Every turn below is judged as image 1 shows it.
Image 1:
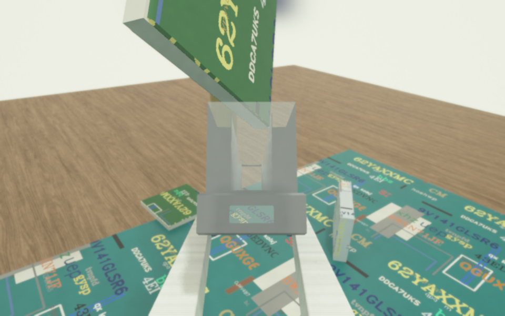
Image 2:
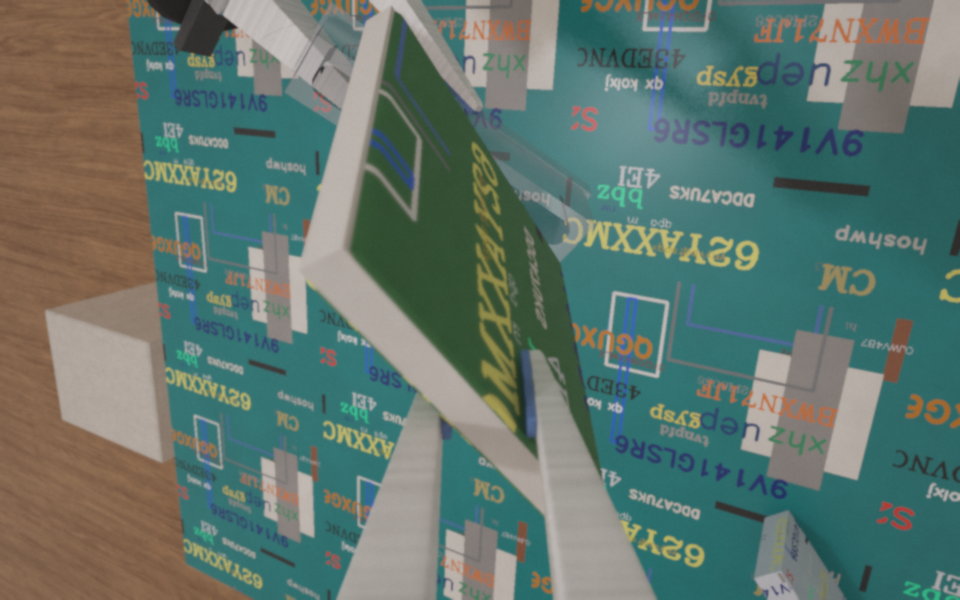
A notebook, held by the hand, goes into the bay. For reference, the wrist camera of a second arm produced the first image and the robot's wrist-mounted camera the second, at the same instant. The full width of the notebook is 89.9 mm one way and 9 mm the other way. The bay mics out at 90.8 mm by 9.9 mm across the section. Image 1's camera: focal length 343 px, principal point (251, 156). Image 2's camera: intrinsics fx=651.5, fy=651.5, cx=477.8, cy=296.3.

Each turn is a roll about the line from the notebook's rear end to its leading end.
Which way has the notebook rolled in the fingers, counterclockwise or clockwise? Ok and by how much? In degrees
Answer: Clockwise, 28°

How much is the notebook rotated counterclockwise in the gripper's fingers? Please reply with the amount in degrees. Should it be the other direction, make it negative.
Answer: -28
